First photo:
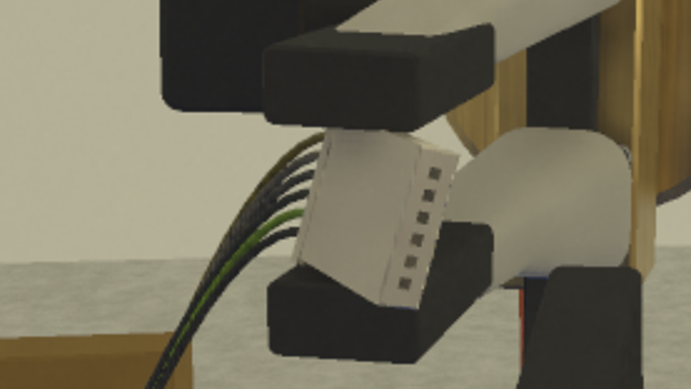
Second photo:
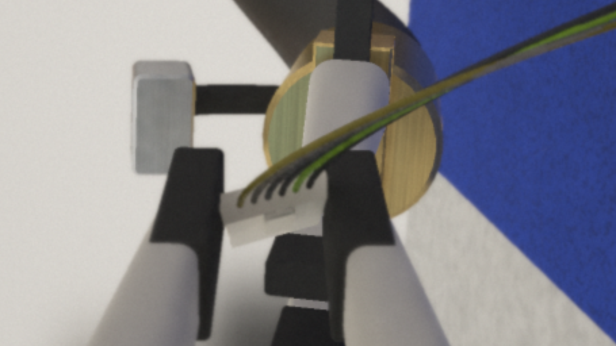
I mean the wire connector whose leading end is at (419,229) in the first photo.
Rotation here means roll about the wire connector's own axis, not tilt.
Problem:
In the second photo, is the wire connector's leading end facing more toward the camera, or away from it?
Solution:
Away

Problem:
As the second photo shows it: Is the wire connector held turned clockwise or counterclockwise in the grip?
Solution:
Counterclockwise

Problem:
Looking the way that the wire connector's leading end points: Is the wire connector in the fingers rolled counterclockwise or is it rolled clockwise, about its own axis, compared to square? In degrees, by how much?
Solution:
16.7 deg counterclockwise

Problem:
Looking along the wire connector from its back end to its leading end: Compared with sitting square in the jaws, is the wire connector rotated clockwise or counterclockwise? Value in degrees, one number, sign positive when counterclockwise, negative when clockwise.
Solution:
16.7
